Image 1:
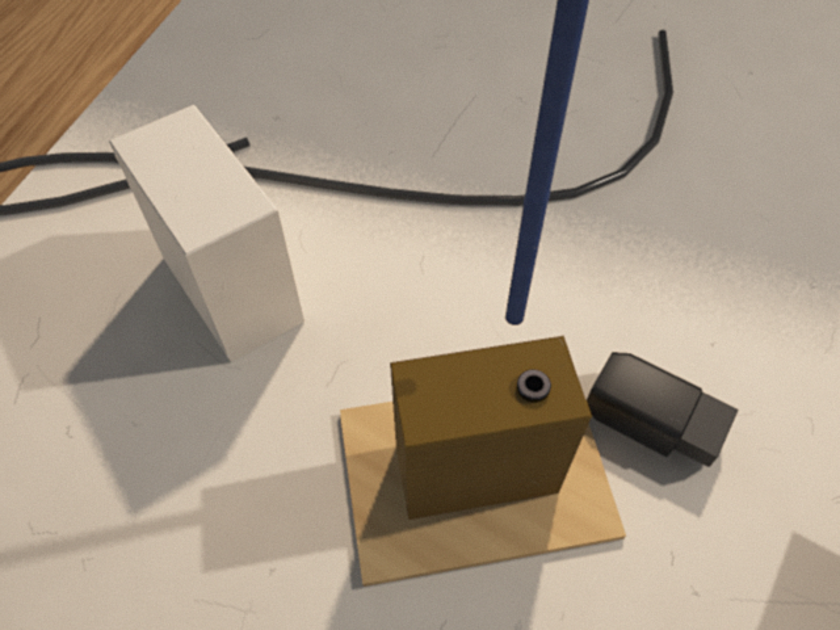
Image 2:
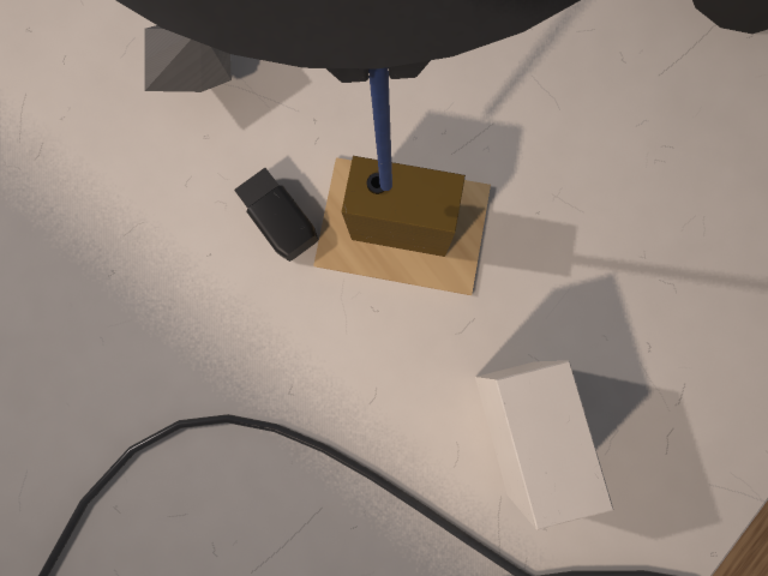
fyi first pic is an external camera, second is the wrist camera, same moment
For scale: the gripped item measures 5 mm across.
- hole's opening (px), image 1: (534, 383)
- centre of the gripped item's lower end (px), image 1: (514, 317)
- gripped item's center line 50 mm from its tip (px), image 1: (539, 180)
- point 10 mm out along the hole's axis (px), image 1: (539, 365)
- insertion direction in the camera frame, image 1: [0.00, 0.56, 0.83]
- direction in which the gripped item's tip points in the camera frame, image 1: [0.00, 0.56, 0.83]
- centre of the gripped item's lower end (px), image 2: (386, 185)
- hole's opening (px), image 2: (377, 182)
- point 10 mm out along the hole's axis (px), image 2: (376, 175)
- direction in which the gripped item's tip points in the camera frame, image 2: [0.03, 0.13, 0.99]
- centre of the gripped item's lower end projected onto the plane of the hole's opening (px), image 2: (387, 201)
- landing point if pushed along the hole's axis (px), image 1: (506, 363)
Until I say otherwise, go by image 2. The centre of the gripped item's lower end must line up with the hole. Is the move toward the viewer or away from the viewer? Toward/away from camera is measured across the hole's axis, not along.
away
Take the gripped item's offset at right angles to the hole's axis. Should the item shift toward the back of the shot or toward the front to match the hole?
Toward the back
